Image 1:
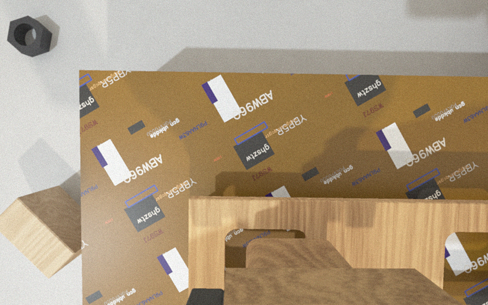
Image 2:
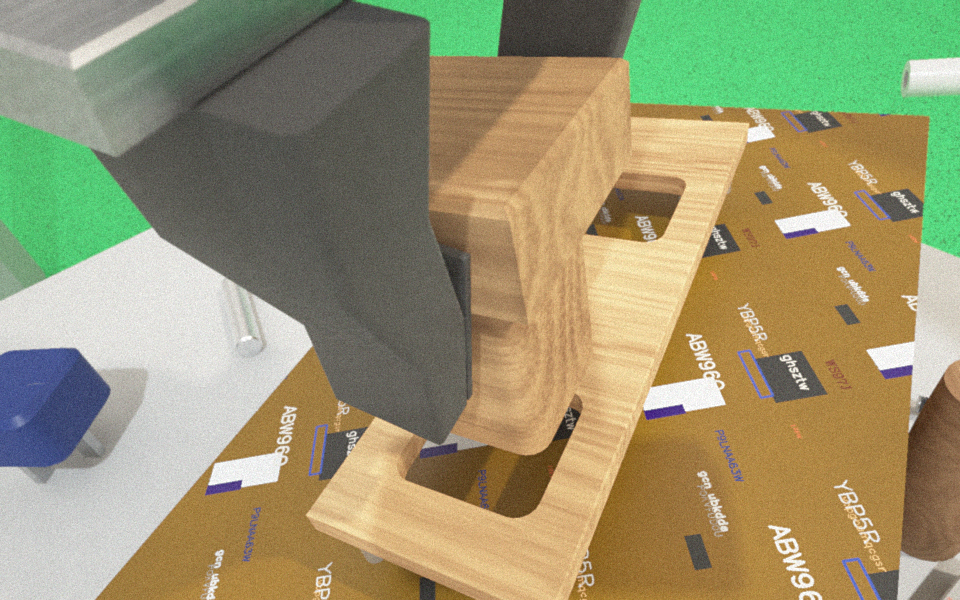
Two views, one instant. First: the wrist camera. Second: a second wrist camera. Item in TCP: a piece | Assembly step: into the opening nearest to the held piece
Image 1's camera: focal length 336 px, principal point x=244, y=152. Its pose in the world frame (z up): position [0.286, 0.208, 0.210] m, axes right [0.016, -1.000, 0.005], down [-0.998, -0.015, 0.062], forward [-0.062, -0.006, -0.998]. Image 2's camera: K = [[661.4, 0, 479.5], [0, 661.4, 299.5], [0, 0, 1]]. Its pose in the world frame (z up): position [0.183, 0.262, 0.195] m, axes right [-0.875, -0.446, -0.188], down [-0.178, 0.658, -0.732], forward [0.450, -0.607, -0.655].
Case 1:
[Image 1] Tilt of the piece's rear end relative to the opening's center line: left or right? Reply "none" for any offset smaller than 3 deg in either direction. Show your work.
Tip at x=289, y=280
10 mm back along its center line: x=294, y=294
If it were straight, that would be at x=293, y=294
The difference has a component of 0.8 px right
At about 3.17 px/mm, that's 0.8 / 3.17 = 0.3 mm
Its rear end leans asin(0.3 / 10) = 2° that way, so its tip points left
So: none

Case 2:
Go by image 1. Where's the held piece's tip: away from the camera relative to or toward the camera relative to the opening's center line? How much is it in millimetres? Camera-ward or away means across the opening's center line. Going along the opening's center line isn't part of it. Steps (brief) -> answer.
Image 1: tip at x=289, y=280, opening at x=265, y=269
Image 2: tip at x=501, y=381, opening at x=490, y=434
Let g be the gap along the axis, d the offset away from image 1's camera, and s the offset to the right in image 1
s ≈ 7.2 mm
In image 1 it looks 4.7 mm out along the axis: 0.39 g + 0.92 d - 0.06 s = 4.7
In image 2 it looks 9.2 mm out along the axis: 0.61 g - 0.34 d + 0.72 s = 9.2
Solving: g = 7.8 mm, d = 2.3 mm
So: Away, 2.3 mm

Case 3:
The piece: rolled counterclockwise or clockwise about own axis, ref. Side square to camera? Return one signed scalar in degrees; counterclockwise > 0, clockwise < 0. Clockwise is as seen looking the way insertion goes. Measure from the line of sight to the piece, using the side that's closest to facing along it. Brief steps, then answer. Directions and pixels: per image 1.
Across its tip, its midline runs from x=247, y=280 to x=330, y=280
Square to the camera, that would run from x=249, y=295 to x=328, y=266
So it's rolled about 21° clockwise
So: -21
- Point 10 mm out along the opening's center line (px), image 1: x=267, y=282
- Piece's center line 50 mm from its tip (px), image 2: x=449, y=158
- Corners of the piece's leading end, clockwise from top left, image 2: x=471, y=319, x=596, y=346, x=540, y=459, x=403, y=417
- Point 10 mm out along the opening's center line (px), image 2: x=481, y=402
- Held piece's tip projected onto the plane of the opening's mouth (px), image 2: x=508, y=406
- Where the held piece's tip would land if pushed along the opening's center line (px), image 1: x=286, y=271
